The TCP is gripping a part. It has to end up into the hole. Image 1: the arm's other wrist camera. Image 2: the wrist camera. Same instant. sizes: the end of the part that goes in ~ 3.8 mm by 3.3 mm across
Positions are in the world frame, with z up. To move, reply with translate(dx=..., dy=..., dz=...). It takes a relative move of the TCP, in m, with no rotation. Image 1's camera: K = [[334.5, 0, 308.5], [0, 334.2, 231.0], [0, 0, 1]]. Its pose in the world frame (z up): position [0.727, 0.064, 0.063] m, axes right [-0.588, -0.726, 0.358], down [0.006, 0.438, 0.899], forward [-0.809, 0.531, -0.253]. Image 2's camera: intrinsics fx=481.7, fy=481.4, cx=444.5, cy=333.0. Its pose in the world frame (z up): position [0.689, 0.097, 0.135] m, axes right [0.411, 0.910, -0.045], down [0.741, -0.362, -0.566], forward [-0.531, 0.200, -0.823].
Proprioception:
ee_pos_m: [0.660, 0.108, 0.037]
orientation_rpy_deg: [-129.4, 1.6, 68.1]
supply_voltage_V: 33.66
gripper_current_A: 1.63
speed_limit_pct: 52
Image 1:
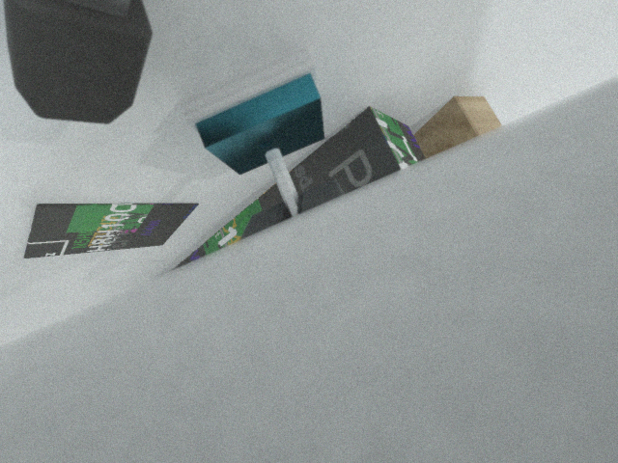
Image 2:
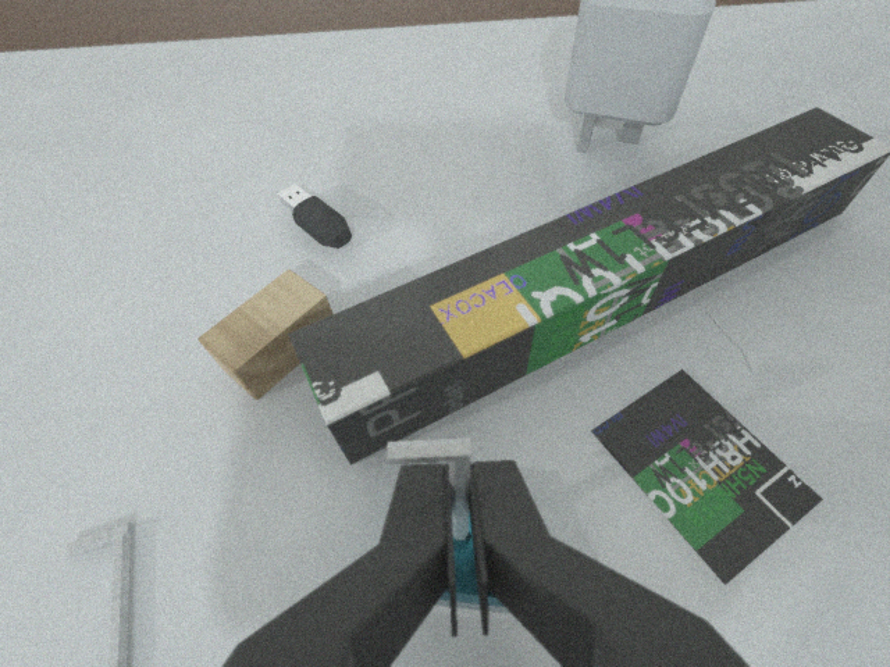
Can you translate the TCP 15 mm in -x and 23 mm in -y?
translate(dx=-0.015, dy=-0.023, dz=0.000)
